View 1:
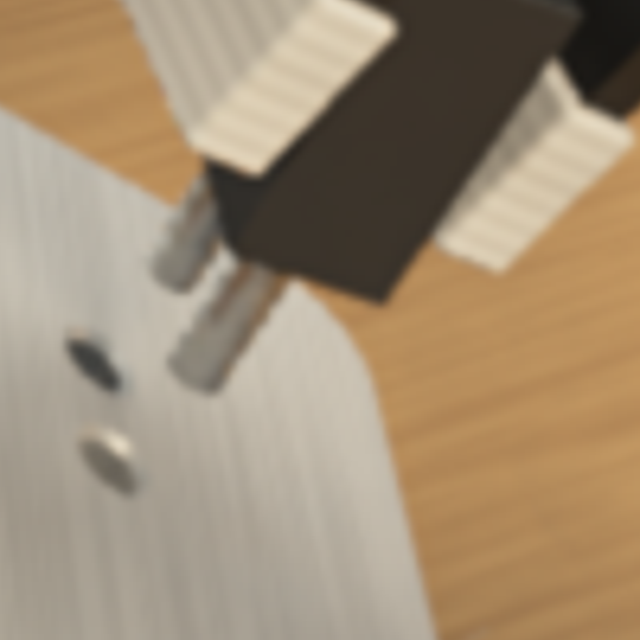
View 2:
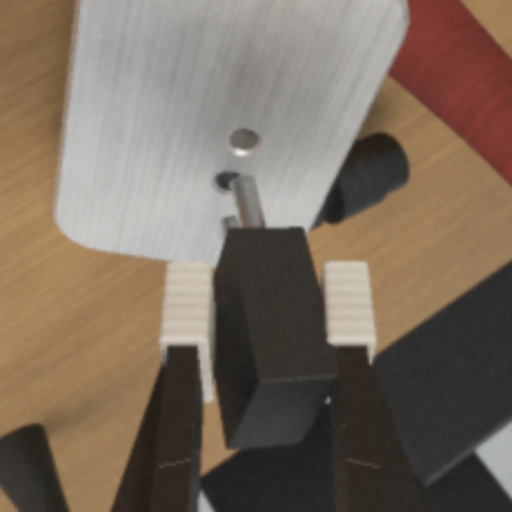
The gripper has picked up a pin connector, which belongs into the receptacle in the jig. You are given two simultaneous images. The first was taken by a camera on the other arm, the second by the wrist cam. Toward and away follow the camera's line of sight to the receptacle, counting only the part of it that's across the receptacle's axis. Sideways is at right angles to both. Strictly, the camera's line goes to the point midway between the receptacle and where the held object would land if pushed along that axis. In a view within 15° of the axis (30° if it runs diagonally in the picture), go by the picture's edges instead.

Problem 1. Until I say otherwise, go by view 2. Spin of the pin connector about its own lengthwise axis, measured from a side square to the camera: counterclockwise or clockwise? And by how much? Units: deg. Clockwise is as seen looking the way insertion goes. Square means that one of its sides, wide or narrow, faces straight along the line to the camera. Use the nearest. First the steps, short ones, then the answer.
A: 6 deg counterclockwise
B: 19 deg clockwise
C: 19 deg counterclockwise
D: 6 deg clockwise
Across its tip, its midline runs from [224, 203] to [248, 203]
Square to the camera, that would run from [224, 205] to [248, 200]
So it's rolled about 19° clockwise
Answer: B

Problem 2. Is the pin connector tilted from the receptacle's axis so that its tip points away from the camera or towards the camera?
towards

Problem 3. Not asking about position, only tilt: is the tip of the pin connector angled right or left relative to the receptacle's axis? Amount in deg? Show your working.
Tip at [236, 203]
30 mm back along its center line: [266, 345]
If it were straight, that would be at [233, 343]
The difference has a component of 33.8 px right
At about 6.11 px/mm, that's 33.8 / 6.11 = 5.5 mm
Its back end leans asin(5.5 / 30) = 11° that way, so its tip points left
Answer: left, 11 deg

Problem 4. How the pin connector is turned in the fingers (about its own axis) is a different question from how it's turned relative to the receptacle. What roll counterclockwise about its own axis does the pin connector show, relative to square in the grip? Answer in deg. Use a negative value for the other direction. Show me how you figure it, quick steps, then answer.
Across its tip, its midline runs from [224, 203] to [248, 203]
Square in the fingers, that would run from [224, 205] to [248, 201]
So it's rolled about 13° clockwise
Answer: -13

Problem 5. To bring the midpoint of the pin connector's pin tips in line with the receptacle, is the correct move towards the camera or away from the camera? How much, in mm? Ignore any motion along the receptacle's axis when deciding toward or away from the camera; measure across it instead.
towards, 0.4 mm

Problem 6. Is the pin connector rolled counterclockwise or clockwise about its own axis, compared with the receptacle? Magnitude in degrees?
counterclockwise, 2 deg
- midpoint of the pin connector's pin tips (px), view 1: [182, 322]
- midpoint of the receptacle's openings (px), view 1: [106, 409]
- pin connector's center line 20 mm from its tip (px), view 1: [308, 126]
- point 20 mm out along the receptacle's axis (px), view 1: [269, 240]
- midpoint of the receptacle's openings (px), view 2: [236, 163]
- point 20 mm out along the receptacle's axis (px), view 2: [234, 244]
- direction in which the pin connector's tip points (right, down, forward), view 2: [-0.18, -0.78, 0.60]
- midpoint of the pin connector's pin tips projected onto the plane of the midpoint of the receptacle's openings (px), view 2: [237, 165]
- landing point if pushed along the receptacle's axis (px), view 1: [103, 404]
